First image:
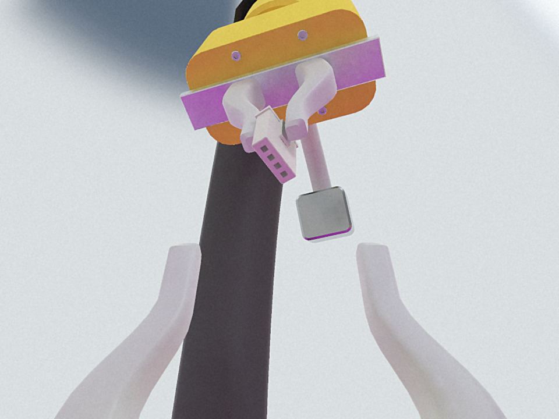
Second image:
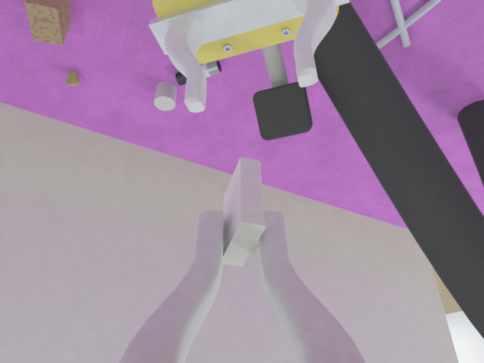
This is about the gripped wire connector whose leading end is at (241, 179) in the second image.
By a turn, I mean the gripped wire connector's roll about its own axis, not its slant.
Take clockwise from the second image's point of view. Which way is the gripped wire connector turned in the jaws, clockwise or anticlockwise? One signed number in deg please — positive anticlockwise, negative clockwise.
-18
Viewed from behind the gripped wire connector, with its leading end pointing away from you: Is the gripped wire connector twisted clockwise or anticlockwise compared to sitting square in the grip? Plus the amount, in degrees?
18 degrees clockwise
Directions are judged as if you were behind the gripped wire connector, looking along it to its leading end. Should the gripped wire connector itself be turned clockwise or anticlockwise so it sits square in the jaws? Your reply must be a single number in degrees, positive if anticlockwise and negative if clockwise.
18
